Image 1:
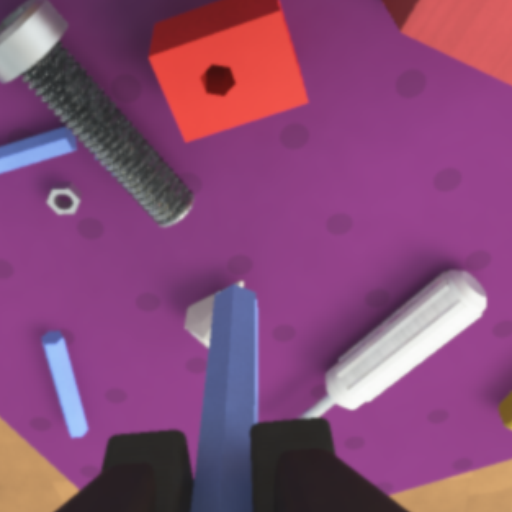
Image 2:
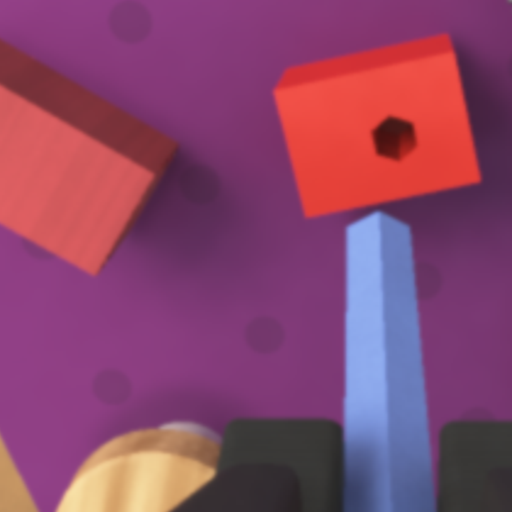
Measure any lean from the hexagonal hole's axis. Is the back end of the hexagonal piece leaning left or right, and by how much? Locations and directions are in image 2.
Right, 2°
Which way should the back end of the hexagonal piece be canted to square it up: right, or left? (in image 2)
It should be canted left.
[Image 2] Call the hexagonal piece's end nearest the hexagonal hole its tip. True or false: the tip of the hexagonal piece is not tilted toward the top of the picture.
False
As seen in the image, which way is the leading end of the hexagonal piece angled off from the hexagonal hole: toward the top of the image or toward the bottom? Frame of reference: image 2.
top
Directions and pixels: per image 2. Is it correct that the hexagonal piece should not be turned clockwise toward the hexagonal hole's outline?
Yes
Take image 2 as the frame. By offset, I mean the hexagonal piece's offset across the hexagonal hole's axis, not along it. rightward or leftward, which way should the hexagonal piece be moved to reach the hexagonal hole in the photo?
rightward
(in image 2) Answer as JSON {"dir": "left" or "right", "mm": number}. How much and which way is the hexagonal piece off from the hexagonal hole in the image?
{"dir": "left", "mm": 1.8}
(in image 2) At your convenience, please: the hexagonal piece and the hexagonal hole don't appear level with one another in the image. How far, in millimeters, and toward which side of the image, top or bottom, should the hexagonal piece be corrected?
Toward the bottom, 7.3 mm
